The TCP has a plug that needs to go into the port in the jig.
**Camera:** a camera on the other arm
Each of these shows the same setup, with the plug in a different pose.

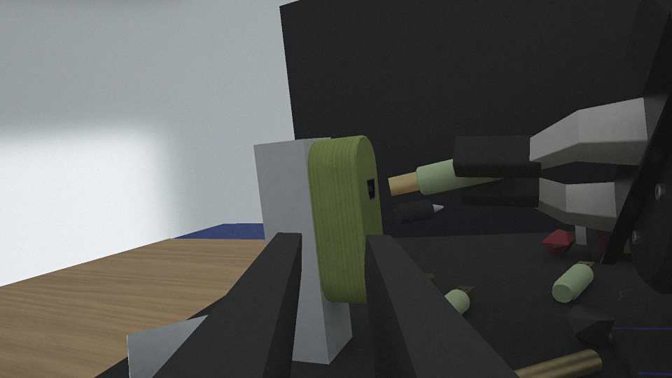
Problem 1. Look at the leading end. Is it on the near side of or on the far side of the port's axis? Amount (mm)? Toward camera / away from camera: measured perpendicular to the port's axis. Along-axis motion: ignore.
0.2 mm to the near side

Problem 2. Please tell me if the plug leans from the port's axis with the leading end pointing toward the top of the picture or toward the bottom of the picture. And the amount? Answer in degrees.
8.5° down

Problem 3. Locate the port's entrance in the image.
(371, 189)

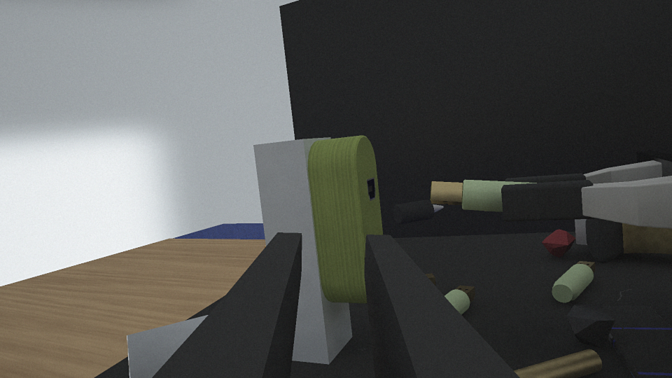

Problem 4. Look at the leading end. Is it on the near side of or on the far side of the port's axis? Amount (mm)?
0.3 mm to the far side

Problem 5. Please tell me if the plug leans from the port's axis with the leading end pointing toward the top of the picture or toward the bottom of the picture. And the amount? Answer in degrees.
6.6° up

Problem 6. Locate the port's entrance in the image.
(371, 189)

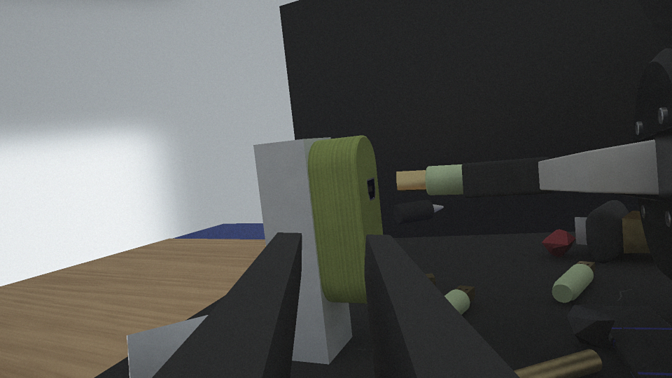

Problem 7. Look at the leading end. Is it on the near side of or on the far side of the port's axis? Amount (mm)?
0.2 mm to the near side

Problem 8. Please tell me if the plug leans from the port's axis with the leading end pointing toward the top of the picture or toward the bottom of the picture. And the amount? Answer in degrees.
1.5° up

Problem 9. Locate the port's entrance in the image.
(371, 189)

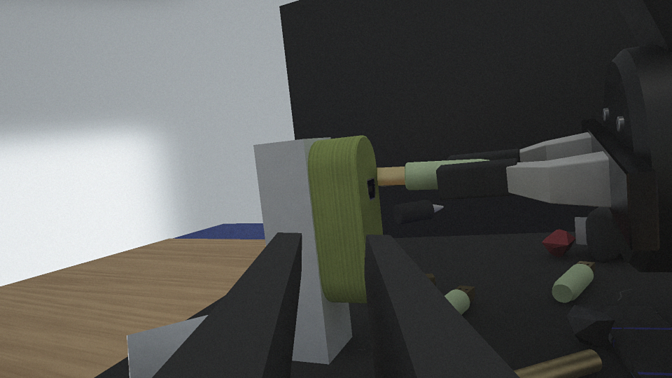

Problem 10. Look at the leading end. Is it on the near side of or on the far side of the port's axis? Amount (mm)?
4.7 mm to the far side

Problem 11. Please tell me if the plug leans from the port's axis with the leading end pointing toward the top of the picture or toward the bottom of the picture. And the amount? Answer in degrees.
2.0° up

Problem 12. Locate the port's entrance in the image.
(371, 189)

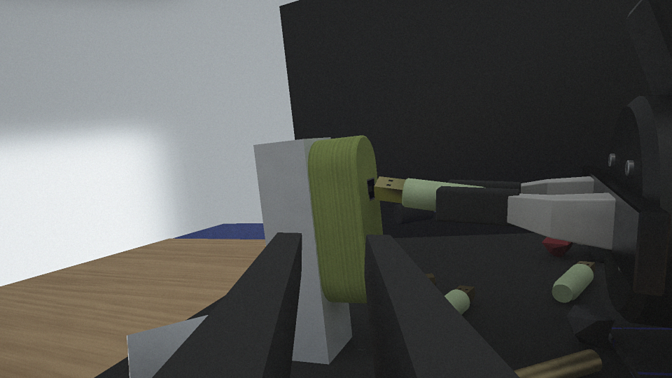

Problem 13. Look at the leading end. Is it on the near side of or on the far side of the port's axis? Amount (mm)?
0.1 mm to the near side

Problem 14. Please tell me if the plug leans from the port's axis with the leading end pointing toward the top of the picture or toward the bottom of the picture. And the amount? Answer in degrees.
10.6° up

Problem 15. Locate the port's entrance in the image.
(371, 189)
